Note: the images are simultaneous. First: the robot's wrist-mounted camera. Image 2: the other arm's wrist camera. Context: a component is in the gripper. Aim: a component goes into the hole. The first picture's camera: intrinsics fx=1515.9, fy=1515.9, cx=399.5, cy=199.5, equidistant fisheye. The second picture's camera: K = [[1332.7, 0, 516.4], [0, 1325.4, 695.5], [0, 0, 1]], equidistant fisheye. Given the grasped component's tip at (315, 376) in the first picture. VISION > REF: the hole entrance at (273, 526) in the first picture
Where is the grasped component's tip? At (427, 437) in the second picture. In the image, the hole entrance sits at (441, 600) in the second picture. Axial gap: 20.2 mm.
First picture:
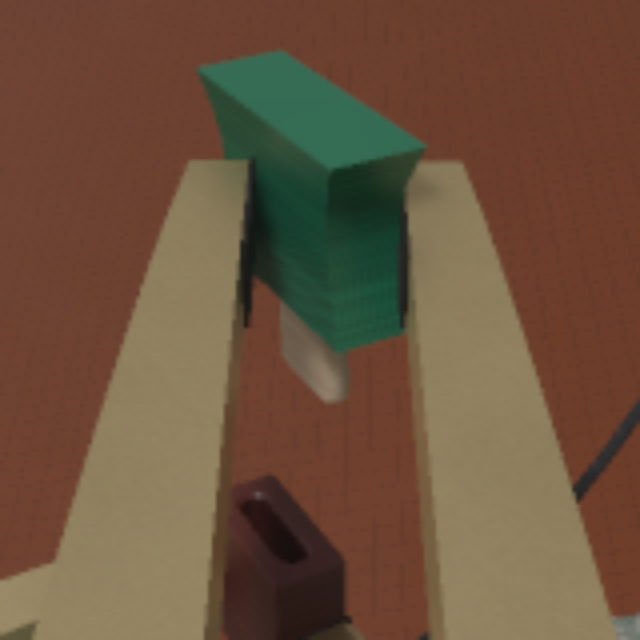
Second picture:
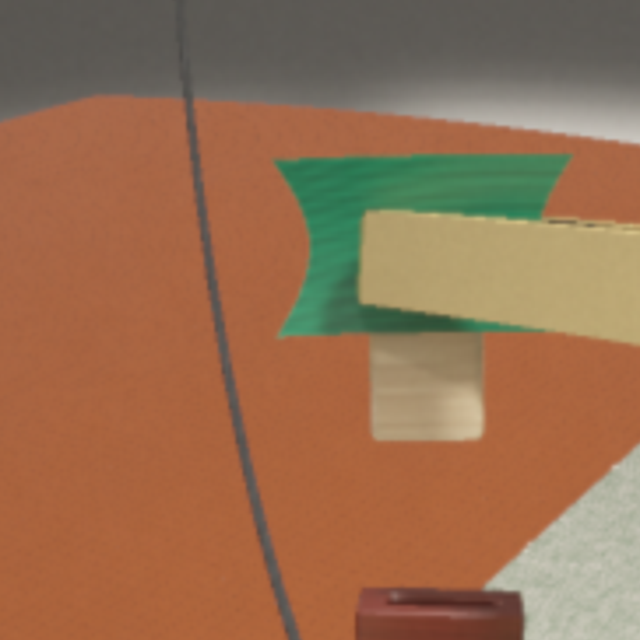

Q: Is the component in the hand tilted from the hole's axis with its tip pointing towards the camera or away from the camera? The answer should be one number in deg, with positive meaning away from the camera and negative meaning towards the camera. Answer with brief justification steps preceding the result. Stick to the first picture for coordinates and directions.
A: If it were straight, the component would be seen about 56° from end-on
It's seen about 58° from end-on
Its rear end leans 58 - 56 = 2° away from the camera, so its tip points towards the camera
Answer: -2
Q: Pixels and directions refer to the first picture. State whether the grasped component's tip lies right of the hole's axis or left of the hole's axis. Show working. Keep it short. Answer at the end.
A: Tip at (315, 376), hole at (273, 526)
Gap along the axis ≈ 20.2 mm
Pushed straight in, it lands at (318, 498)
Its miss has a component of 46.5 px right
Scale that way ≈ 7.41 px/mm
Offset = 46.5 / 7.41 = 6.3 mm
Answer: right
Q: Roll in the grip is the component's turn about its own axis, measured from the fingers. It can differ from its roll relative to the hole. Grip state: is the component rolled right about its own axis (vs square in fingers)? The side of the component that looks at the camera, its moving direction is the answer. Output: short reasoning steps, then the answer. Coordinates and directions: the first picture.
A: Across its tip, its midline runs from (303, 379) to (327, 372)
Square in the fingers, that would run from (302, 376) to (329, 375)
So it's rolled about 27° right
Answer: yes
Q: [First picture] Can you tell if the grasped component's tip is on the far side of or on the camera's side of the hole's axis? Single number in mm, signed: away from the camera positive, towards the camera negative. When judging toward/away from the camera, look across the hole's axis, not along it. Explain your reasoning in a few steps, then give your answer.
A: The first picture: tip at (315, 376), hole at (273, 526)
The second picture: tip at (427, 437), hole at (441, 600)
Let g be the gap along the axis, d the offset away from the first picture's camera, and s the offset to the right in the first picture
s ≈ 6.3 mm
In the first picture it looks 19.1 mm out along the axis: 0.77 g + 0.64 d - 0.01 s = 19.1
In the second picture it looks -2.4 mm across the axis (right is positive): -0.9 d + 0.43 s = -2.4
Solving: g = 20.2 mm, d = 5.7 mm
Answer: 5.7
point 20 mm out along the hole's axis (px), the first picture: (267, 404)
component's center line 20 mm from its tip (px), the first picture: (309, 237)
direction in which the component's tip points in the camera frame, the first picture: [0.01, 0.91, 0.42]
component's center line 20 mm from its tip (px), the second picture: (425, 289)
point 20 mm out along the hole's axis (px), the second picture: (445, 452)
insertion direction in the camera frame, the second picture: [-0.04, 0.92, 0.38]
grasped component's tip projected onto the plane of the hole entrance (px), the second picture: (423, 580)
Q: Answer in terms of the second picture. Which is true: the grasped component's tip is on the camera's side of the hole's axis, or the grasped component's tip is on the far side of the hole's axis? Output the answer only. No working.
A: far side
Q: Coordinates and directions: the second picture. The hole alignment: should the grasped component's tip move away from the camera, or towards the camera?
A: towards
